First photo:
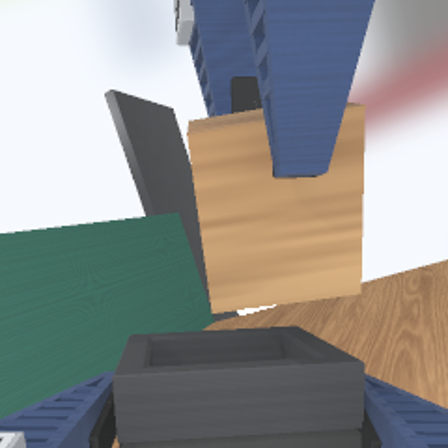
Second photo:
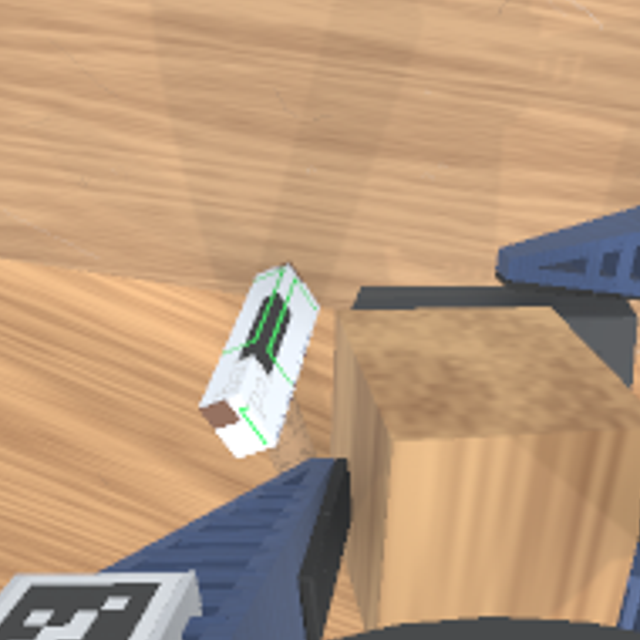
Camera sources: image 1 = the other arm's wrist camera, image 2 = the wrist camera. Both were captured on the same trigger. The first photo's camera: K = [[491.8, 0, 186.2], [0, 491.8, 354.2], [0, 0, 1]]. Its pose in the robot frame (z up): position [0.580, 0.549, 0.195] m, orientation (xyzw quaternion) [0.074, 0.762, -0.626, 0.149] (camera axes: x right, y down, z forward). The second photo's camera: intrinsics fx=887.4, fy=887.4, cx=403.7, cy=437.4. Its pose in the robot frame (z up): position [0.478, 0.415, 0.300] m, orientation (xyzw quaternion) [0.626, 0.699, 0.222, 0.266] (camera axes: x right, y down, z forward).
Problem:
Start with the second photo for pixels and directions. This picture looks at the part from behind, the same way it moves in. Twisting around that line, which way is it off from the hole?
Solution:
Clockwise.

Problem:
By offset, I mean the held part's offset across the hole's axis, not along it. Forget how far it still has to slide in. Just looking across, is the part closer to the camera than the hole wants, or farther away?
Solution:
closer

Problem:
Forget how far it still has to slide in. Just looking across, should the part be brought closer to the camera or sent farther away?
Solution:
farther away

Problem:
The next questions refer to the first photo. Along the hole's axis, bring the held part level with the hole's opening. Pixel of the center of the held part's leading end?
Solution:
(275,336)

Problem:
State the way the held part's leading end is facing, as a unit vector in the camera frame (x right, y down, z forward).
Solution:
[0.15, 0.86, 0.48]

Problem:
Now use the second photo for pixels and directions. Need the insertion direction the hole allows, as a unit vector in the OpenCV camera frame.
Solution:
[0.07, -0.41, 0.91]

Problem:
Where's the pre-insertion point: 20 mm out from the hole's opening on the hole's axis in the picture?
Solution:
(490,500)

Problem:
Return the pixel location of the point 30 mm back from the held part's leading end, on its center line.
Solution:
(491,509)

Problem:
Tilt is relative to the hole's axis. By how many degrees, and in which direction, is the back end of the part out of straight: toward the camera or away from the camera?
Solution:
7°, away from the camera

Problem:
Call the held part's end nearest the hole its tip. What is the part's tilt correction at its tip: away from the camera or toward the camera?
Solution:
The tip needs 7° away from the camera.

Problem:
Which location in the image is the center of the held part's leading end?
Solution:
(435,406)

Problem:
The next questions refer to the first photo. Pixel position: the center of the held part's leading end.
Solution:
(275,277)

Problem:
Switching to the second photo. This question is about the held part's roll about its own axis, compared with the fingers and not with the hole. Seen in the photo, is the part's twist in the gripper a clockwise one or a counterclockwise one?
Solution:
It's a clockwise twist.

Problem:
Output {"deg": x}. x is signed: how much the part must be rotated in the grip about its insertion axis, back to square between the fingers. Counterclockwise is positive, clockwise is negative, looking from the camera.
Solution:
{"deg": 9}

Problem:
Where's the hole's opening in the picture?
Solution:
(488,450)

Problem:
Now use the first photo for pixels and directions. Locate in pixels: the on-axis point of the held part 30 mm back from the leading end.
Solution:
(266,158)

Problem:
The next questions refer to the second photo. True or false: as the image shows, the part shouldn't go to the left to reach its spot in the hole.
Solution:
True

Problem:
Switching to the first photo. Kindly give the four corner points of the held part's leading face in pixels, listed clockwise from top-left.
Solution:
(208,265), (326,248), (361,293), (212,313)

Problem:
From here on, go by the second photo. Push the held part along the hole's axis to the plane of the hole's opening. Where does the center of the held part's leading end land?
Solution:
(438,374)

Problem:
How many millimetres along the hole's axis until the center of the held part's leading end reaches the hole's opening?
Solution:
16 mm

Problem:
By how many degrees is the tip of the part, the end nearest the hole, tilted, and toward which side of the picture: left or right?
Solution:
17° to the left

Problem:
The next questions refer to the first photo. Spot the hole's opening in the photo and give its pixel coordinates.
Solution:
(224,345)

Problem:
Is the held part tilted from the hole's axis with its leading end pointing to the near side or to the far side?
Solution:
Far side

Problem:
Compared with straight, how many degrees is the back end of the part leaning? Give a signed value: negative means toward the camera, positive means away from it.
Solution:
-18°
